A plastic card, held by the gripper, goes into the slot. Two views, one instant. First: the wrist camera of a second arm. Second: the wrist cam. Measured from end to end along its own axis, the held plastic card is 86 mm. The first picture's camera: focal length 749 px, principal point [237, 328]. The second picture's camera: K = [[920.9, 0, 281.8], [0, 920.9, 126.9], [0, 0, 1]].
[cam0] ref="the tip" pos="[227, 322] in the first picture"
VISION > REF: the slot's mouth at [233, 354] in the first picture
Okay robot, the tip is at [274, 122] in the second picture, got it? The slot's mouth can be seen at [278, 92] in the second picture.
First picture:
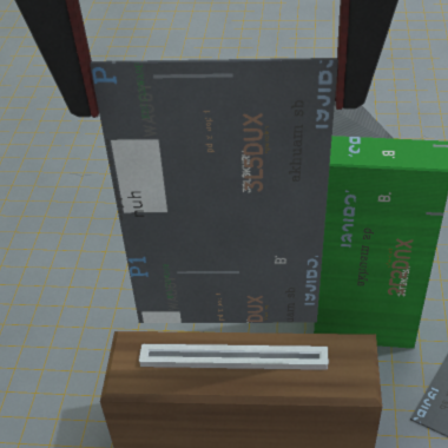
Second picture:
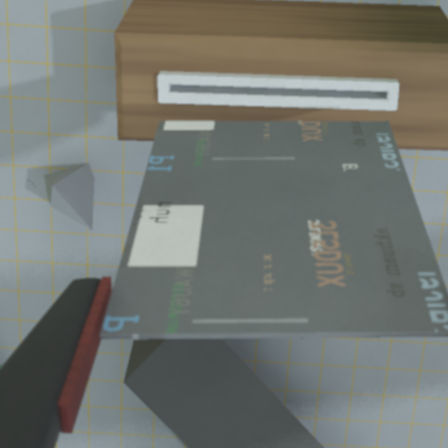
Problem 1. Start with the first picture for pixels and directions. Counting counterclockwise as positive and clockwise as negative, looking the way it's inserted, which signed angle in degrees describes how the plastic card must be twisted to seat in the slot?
-2°
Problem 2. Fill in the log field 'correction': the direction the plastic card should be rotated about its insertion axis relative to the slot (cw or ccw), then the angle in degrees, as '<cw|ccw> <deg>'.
cw 2
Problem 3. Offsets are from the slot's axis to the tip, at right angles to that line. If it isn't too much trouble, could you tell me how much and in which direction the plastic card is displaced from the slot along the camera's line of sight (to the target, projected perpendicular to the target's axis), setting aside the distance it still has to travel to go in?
1.2 mm toward the camera
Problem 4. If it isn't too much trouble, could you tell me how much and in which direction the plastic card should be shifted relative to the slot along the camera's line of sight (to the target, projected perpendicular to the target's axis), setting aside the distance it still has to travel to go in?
1.2 mm away from the camera
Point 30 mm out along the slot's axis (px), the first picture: [229, 289]
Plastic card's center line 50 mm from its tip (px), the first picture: [220, 191]
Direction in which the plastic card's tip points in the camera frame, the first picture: [0.03, 0.66, 0.75]
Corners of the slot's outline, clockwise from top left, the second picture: [169, 84], [387, 92], [386, 100], [169, 93]
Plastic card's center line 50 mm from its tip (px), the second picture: [277, 222]
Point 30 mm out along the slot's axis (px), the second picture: [278, 138]
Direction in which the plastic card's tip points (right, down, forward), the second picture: [-0.02, -0.38, 0.93]
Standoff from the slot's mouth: 17.0 mm
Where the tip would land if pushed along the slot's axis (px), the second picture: [274, 97]
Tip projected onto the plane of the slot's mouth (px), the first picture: [230, 357]
